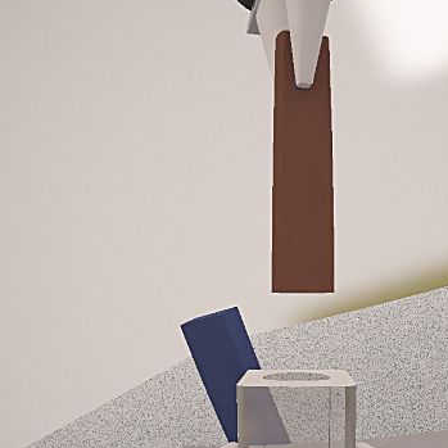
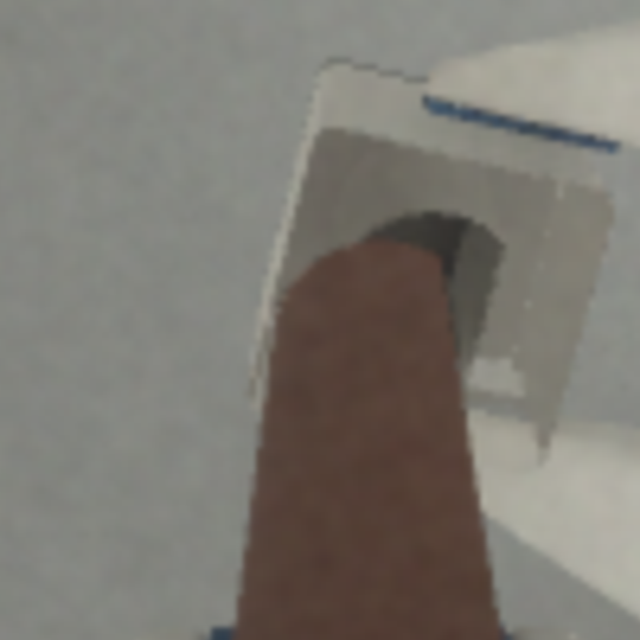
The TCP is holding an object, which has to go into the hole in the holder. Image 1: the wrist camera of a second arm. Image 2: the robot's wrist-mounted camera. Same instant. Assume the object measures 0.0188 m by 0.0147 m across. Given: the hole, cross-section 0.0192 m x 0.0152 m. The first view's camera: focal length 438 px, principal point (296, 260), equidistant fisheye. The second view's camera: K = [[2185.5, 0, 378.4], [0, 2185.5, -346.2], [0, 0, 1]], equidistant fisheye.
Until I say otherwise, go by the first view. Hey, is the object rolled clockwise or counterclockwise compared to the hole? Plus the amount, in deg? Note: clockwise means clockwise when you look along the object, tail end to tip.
15 degrees counterclockwise

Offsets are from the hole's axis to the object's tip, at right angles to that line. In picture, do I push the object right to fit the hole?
No

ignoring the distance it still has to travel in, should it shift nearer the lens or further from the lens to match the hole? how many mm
nearer the lens, 6.0 mm

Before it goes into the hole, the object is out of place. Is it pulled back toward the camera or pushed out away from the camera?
Pushed out
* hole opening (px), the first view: (296, 377)
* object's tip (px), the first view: (303, 292)
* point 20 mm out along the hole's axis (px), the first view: (296, 307)
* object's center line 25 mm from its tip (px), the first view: (302, 210)
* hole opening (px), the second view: (430, 305)
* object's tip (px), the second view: (379, 343)
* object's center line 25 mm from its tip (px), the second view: (383, 433)
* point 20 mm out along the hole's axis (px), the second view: (438, 363)
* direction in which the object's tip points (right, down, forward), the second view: [-0.01, 0.03, 1.00]
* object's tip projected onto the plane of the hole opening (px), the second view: (376, 273)
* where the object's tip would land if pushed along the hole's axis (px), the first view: (303, 374)
